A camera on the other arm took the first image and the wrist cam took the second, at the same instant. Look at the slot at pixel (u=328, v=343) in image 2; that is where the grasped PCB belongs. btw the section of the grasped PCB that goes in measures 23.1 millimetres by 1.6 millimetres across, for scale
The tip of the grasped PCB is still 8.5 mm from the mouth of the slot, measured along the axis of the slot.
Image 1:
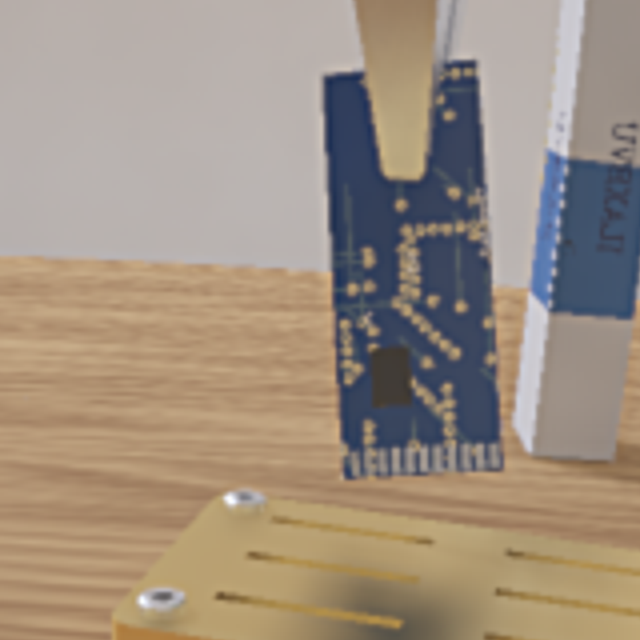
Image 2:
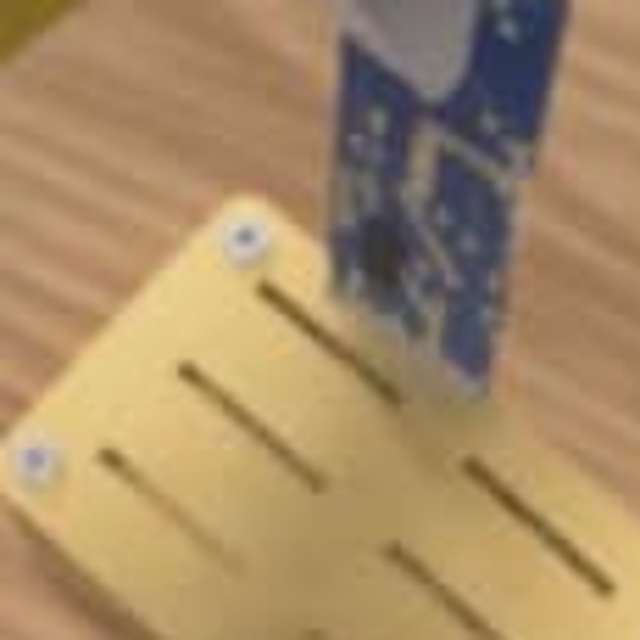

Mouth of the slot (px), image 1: (352, 530)
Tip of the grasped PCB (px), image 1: (422, 475)
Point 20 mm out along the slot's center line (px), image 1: (362, 396)
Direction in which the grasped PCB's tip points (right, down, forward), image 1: [0.05, 0.99, 0.09]
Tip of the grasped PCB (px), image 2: (404, 347)
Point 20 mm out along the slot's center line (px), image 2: (322, 286)
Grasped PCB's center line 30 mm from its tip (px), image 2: (428, 161)
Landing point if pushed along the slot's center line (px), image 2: (403, 368)
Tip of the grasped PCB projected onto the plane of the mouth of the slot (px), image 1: (417, 530)

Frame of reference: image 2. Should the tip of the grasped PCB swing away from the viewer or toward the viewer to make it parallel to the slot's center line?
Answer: Away

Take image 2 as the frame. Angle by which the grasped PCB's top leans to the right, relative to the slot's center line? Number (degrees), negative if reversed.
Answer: +4

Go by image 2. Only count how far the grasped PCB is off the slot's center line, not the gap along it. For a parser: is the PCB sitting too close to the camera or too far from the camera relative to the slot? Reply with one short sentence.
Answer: It is too close to the camera.

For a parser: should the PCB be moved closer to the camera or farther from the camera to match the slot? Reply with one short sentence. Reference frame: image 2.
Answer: It should be moved farther from the camera.

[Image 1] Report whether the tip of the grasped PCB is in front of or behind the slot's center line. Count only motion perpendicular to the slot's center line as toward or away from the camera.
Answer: Behind

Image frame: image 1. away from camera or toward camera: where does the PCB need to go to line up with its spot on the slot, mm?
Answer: toward camera, 2.3 mm
